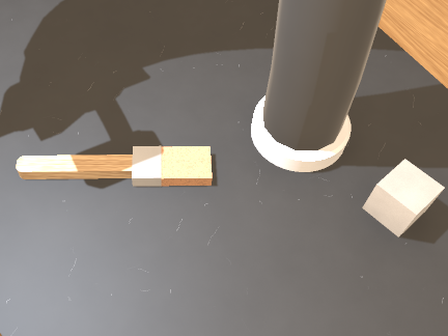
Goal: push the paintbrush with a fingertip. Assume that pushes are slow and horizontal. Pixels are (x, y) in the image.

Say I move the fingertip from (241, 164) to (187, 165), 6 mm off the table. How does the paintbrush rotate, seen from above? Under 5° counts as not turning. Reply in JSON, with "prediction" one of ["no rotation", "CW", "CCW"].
{"prediction": "no rotation"}

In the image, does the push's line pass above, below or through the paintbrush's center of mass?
Through it

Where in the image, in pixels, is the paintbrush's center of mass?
(128, 166)

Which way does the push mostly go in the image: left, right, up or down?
left
